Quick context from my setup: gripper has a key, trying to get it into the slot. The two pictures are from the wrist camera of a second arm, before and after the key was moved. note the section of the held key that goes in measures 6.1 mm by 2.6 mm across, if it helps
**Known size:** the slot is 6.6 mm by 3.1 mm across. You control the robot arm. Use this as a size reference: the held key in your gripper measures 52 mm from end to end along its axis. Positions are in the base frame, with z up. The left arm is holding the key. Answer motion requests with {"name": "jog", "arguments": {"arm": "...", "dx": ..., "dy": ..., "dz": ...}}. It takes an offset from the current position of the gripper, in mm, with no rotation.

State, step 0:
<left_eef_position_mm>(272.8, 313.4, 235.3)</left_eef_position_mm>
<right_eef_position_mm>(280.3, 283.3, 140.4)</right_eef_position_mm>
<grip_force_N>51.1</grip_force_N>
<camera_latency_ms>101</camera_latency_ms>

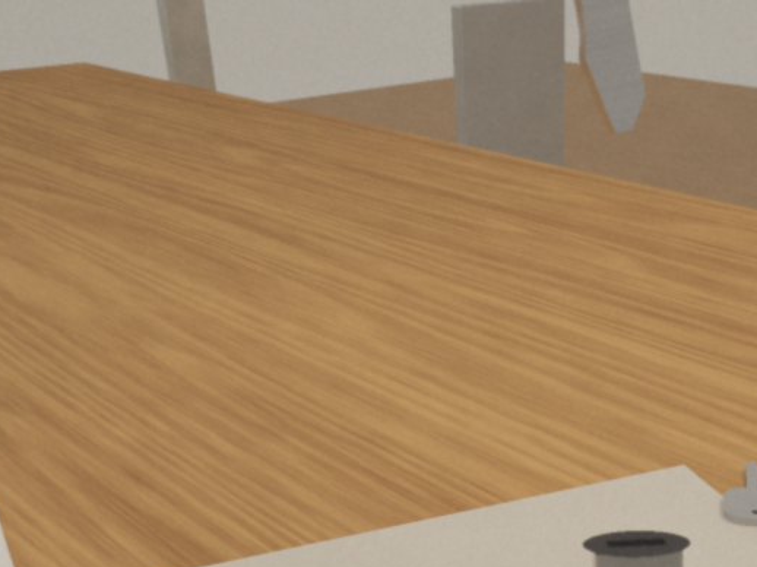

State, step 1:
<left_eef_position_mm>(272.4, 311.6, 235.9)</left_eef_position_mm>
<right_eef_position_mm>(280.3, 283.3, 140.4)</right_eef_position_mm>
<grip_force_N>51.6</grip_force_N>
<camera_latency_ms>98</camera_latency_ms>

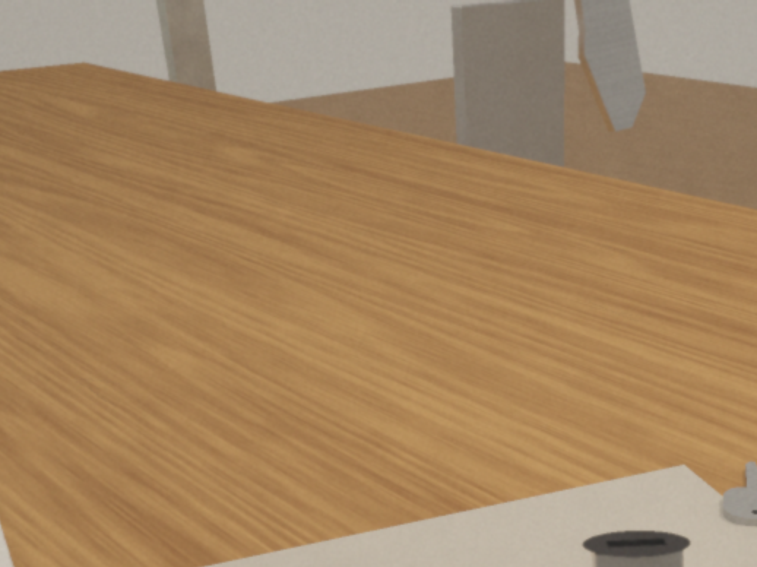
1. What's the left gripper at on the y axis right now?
311.6 mm
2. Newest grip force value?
51.6 N
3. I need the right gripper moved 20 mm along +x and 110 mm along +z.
{"name": "jog", "arguments": {"arm": "right", "dx": 20.0, "dy": 0.0, "dz": 110.0}}
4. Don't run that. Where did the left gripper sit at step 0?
(272.8, 313.4, 235.3)
